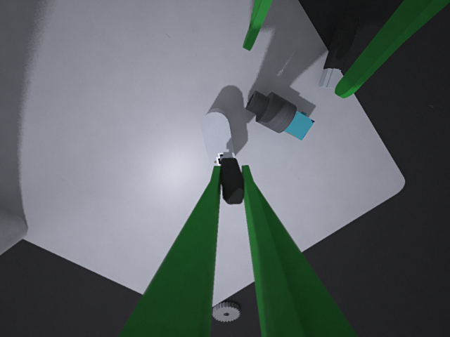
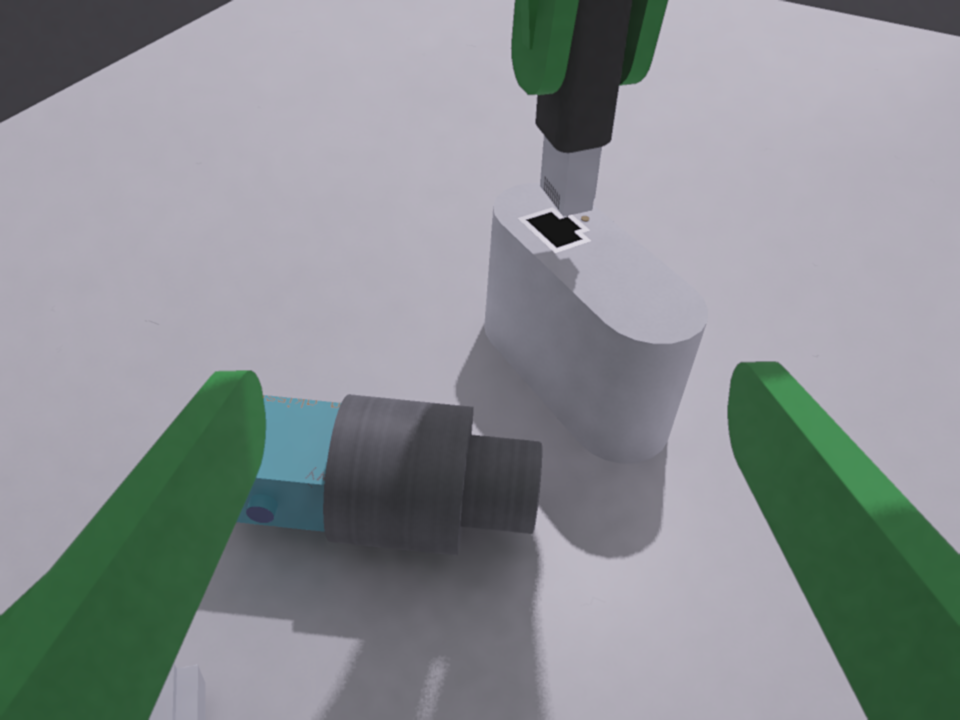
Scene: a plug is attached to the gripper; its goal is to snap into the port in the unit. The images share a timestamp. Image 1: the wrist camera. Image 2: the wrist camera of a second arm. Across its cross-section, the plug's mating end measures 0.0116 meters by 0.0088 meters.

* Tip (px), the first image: (227, 158)
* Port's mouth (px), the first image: (224, 160)
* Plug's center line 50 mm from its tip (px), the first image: (234, 193)
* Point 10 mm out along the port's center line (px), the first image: (225, 164)
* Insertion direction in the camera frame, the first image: [-0.03, -0.40, 0.92]
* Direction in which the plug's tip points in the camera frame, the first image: [-0.08, -0.39, 0.92]
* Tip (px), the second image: (565, 199)
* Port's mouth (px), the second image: (553, 229)
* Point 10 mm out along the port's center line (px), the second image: (559, 190)
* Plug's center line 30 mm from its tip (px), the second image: (580, 58)
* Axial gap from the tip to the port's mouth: 12.1 mm
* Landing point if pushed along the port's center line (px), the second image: (558, 246)
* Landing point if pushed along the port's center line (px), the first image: (226, 153)
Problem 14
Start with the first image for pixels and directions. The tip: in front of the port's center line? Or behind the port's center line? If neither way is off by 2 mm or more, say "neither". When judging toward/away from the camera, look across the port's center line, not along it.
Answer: In front
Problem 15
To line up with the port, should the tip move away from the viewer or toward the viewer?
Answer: Away
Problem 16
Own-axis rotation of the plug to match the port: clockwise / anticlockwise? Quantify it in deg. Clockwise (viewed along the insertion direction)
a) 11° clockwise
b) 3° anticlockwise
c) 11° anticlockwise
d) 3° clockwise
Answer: c
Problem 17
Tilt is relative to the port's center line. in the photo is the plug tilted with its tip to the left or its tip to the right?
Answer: left
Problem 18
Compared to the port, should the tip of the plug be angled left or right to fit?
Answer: Right.
